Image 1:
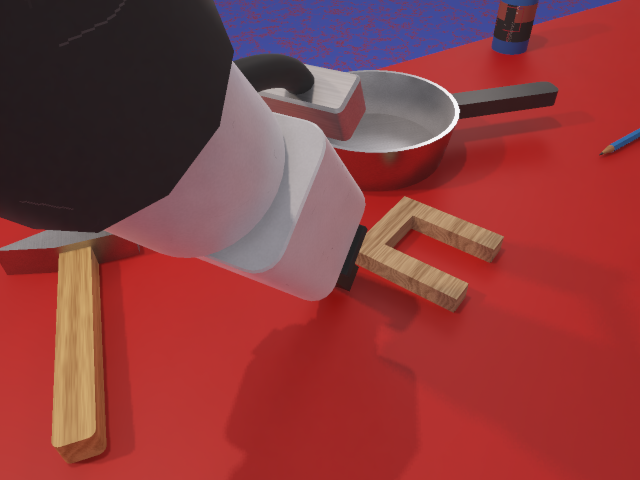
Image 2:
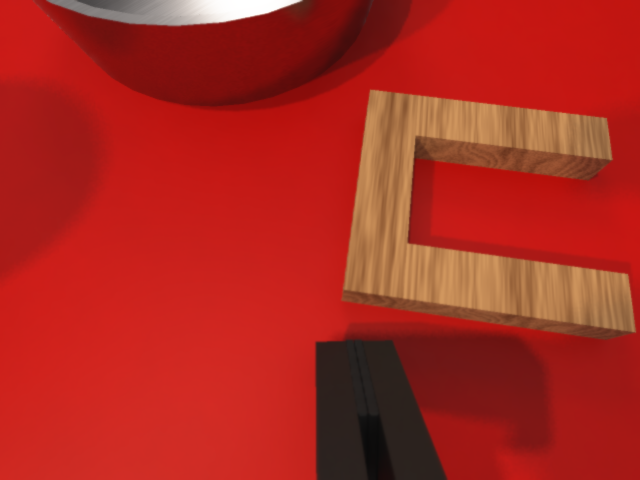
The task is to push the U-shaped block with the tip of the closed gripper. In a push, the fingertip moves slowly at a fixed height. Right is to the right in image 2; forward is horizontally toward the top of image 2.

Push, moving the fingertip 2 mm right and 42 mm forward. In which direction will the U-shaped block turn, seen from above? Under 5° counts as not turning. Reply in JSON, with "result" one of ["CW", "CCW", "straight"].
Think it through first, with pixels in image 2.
The push goes from (353, 367) to (356, 230).
In image 2, it goes mostly up.
The center of mass is at (460, 203).
The push's line passes left of the center of mass.
Pushing up, left of the center of mass, turns it clockwise.
Answer: {"result": "CW"}

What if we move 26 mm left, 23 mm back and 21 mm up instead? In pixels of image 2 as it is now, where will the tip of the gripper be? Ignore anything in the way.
(243, 467)

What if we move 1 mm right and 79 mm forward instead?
(350, 133)

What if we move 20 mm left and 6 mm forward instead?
(283, 344)

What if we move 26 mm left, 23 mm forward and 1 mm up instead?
(262, 285)
